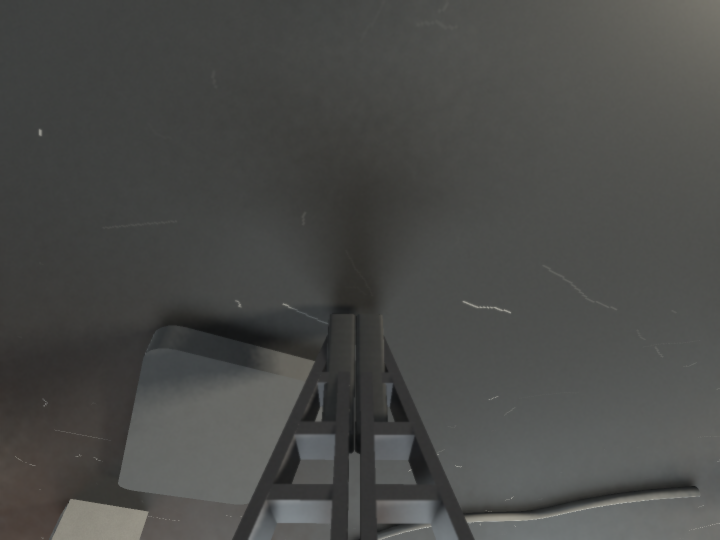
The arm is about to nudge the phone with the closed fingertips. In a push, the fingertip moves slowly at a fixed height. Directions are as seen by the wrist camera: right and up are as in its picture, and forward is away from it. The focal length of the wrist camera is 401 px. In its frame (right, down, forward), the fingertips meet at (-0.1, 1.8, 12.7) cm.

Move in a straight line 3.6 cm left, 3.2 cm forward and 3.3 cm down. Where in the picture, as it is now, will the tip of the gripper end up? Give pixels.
(266, 397)

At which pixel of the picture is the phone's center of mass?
(215, 440)

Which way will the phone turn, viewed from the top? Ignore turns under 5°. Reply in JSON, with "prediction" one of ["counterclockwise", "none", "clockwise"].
{"prediction": "none"}

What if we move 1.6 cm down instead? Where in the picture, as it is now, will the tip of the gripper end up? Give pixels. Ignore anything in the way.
(355, 377)
